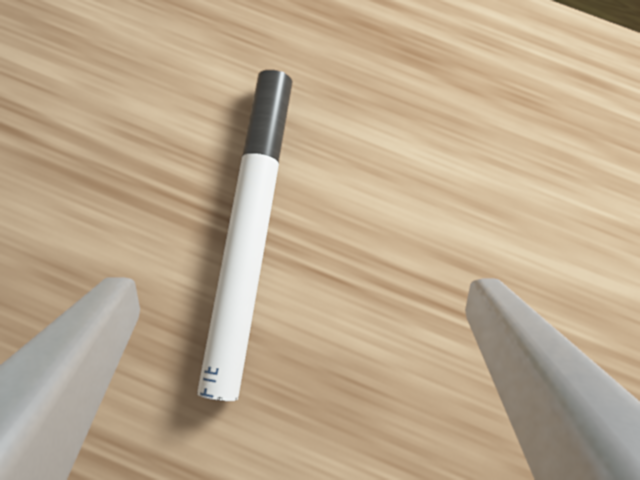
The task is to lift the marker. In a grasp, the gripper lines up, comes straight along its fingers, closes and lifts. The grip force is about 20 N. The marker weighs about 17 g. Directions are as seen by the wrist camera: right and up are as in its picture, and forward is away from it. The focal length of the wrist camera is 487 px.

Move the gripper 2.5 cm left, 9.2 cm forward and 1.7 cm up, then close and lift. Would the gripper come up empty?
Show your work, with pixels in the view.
Open fingertips: [161, 228] and [339, 229]
Their height above the table: 1.5 cm
Way in: clear.
The fingers overlap it by 0.6 cm from their tips.
They meet a corner or a slope.
That's too steep for friction to hold.
Answer: Yes.

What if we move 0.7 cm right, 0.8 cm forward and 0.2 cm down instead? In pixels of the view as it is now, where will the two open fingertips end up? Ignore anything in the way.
[179, 299] and [484, 300]

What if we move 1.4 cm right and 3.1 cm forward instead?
[230, 283] and [484, 284]
